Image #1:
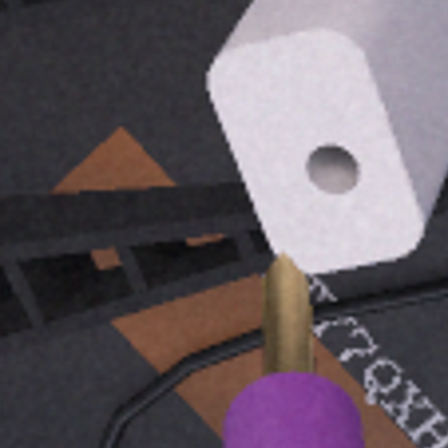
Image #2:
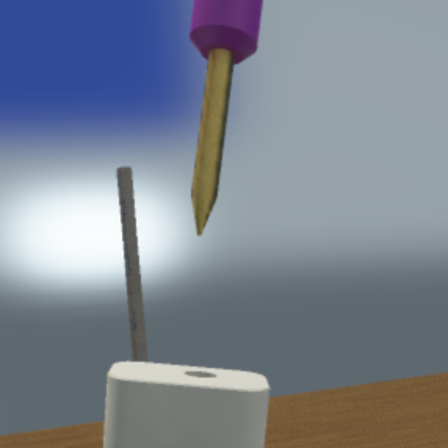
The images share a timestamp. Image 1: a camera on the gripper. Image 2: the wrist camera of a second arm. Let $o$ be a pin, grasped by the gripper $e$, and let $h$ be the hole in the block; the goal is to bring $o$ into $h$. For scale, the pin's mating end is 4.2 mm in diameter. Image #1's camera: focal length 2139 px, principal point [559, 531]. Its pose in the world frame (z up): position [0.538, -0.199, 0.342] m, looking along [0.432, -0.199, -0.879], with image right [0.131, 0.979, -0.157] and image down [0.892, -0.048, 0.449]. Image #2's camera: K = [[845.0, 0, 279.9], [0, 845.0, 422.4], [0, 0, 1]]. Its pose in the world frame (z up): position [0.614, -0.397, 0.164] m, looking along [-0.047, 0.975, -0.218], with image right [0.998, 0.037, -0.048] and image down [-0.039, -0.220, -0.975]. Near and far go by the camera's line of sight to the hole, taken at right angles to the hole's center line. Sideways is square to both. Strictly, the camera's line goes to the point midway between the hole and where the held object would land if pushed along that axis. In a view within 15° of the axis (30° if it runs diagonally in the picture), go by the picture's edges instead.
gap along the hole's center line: 21.9 mm
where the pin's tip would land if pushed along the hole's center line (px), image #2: [187, 372]

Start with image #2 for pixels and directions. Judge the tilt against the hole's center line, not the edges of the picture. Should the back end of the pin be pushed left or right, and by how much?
Left, 2°

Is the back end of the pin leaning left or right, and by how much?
Right, 2°

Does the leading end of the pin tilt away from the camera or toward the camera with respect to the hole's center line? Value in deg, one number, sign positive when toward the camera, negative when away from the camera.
+15
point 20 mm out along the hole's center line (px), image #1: [285, 266]
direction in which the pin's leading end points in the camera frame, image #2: [-0.12, 0.99, -0.04]
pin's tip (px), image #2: [199, 235]
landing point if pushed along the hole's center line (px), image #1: [335, 148]
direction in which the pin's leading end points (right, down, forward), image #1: [-0.13, -0.55, 0.82]
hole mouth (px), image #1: [332, 169]
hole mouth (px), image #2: [200, 374]
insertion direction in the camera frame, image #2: [-0.11, 0.97, 0.22]
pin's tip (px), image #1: [283, 254]

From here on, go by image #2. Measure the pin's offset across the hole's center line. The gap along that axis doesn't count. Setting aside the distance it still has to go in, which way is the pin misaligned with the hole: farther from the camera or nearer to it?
Farther

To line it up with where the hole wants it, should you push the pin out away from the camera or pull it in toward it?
Pull in
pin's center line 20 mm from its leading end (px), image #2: [214, 111]
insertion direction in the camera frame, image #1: [0.13, -0.58, 0.80]

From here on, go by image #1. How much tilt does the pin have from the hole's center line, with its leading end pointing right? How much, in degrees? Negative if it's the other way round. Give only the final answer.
-13

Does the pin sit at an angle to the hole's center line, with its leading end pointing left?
yes
